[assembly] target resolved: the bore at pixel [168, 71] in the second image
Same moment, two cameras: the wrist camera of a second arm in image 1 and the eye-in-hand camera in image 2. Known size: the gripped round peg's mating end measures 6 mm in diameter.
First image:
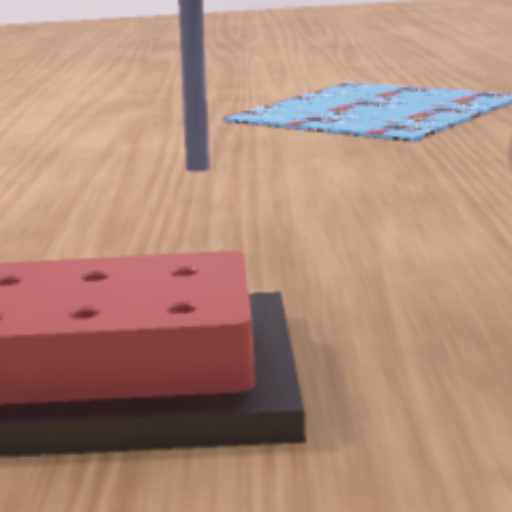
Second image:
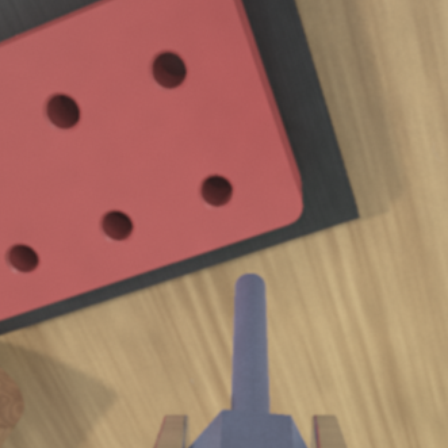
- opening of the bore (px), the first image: x=183, y=271
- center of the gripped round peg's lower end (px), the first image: x=197, y=168
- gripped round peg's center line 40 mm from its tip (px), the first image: x=190, y=7
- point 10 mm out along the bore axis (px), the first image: x=181, y=237
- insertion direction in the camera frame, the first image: [0.06, 0.99, 0.16]
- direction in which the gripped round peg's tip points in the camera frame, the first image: [0.04, 0.98, 0.20]
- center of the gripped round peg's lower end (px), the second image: x=250, y=287
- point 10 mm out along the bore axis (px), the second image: x=163, y=81
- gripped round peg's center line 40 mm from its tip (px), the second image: x=250, y=409
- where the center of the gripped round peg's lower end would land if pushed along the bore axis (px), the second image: x=255, y=214
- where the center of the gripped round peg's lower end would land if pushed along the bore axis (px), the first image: x=207, y=318
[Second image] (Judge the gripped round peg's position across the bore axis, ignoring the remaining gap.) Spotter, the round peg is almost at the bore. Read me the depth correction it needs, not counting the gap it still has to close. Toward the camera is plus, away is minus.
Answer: +25.4 mm
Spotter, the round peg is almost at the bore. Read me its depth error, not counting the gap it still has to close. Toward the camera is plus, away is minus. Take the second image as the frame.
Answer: -25.4 mm
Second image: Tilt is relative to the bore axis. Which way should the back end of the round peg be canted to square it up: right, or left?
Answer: It should be canted left.
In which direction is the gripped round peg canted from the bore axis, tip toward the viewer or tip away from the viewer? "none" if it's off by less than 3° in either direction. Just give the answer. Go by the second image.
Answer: none
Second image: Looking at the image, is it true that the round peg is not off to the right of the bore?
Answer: No
